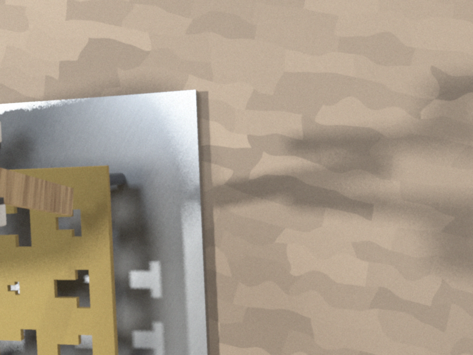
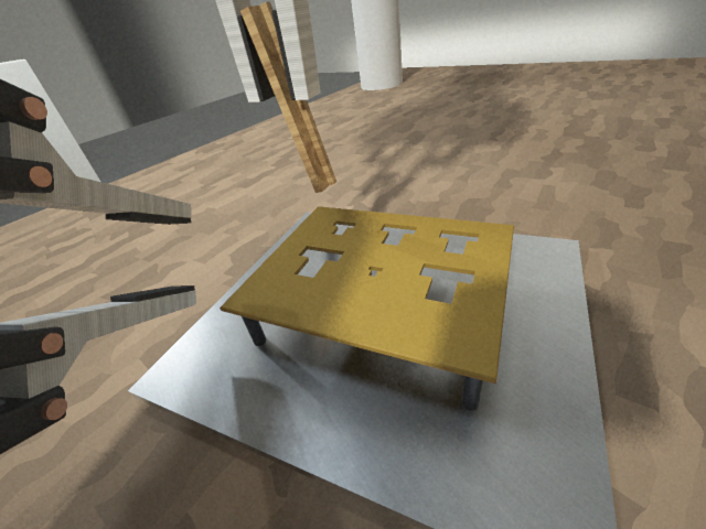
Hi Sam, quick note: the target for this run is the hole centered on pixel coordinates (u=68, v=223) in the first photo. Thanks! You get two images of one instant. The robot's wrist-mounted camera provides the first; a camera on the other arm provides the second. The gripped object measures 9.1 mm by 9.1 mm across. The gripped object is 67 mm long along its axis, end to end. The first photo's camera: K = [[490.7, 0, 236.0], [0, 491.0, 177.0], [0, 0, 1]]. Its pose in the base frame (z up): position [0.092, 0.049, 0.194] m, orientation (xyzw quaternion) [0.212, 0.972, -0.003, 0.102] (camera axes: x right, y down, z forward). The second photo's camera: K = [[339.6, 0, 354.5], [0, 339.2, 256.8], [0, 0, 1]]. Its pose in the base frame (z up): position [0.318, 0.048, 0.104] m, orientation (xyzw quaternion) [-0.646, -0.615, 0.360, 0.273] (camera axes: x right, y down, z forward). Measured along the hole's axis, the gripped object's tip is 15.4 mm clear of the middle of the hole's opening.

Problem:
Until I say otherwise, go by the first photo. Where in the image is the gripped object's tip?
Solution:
(60, 202)
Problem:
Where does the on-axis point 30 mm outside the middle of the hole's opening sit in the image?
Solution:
(17, 235)
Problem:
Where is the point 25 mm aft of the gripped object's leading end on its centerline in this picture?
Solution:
(13, 191)
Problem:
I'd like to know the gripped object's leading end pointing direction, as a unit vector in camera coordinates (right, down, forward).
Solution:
[0.21, 0.17, 0.96]
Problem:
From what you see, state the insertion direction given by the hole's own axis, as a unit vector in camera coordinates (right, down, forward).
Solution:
[0.20, -0.04, 0.98]
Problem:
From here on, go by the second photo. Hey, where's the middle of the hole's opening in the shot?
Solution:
(341, 228)
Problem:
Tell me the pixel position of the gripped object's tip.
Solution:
(323, 187)
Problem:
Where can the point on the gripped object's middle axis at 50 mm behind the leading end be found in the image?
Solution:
(274, 62)
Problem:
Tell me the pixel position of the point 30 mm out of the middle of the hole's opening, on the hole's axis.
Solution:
(329, 162)
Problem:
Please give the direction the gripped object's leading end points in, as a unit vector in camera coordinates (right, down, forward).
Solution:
[0.31, 0.81, 0.50]
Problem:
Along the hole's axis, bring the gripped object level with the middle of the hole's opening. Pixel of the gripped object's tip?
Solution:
(329, 218)
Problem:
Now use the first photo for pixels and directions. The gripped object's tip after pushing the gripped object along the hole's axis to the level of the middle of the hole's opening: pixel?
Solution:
(83, 198)
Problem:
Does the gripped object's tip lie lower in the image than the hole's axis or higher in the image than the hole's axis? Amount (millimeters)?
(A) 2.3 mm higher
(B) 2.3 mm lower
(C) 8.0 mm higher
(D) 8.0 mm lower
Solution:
C
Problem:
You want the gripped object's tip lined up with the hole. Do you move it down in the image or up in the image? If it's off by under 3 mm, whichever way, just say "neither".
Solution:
down
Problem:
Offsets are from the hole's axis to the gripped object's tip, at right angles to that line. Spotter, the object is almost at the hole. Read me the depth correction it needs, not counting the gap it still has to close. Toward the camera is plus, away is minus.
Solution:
-8.2 mm
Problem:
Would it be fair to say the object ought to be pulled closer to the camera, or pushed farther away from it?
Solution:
pushed
